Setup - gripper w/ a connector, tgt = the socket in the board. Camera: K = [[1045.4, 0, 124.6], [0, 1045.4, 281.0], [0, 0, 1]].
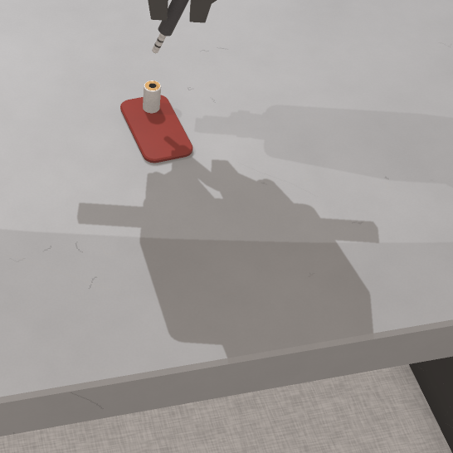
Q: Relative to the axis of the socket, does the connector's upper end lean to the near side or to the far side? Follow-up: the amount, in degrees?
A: 0 degrees
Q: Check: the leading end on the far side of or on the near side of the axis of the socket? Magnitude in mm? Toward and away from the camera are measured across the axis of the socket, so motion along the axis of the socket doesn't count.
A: 0.5 mm to the near side
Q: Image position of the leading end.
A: [154, 51]
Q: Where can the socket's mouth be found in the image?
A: [152, 85]
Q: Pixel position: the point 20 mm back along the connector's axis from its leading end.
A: [169, 21]
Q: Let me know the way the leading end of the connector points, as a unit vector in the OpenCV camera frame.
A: [-0.35, 0.58, 0.73]
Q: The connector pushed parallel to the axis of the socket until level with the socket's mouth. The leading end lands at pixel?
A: [152, 86]
